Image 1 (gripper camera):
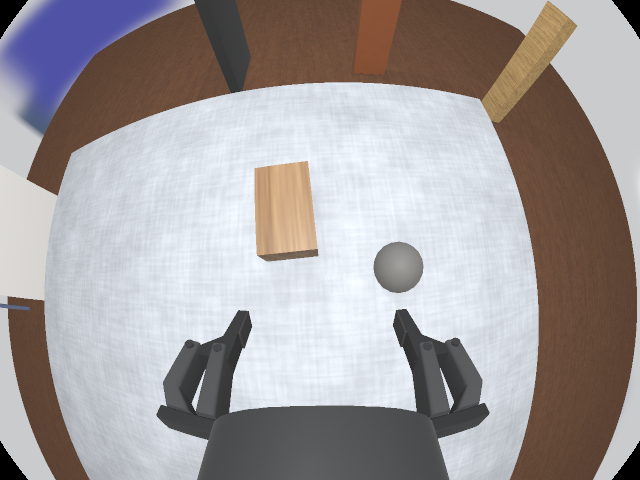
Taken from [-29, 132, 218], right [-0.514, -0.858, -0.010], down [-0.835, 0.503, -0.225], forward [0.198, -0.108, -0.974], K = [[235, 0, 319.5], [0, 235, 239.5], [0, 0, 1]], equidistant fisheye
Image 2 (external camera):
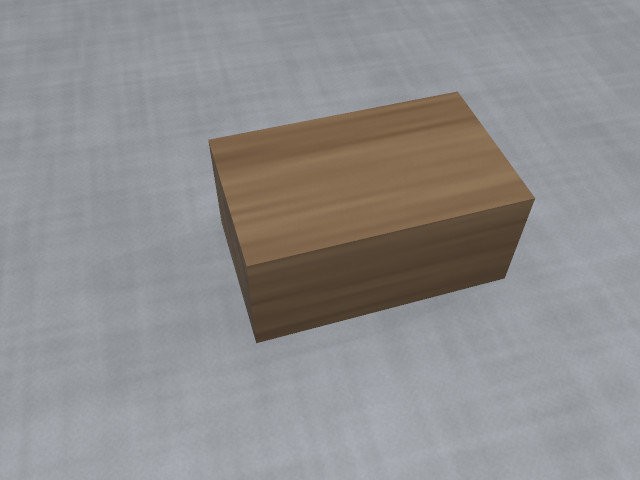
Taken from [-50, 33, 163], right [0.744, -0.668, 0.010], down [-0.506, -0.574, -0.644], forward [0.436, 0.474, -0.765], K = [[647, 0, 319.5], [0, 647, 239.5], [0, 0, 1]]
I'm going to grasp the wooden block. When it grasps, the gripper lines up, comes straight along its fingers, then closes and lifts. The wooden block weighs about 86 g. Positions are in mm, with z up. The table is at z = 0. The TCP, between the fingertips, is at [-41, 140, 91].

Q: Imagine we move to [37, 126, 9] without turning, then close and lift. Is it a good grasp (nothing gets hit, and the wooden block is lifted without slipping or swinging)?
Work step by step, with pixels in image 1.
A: Open fingertips: [251, 228] and [334, 227]
Their height above the table: 9 mm
Way in: clear.
The fingers overlap it by 38 mm from their tips.
Width at the pads: 51 mm
Once gripped, the pads press on it head-on.
Weight: about 86 g
Center of mass: [286, 212]
The pads can hold that.
Answer: Yes.

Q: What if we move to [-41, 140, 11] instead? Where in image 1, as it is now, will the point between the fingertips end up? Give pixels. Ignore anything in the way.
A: [322, 310]

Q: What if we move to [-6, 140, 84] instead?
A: [290, 266]

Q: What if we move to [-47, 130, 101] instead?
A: [344, 322]
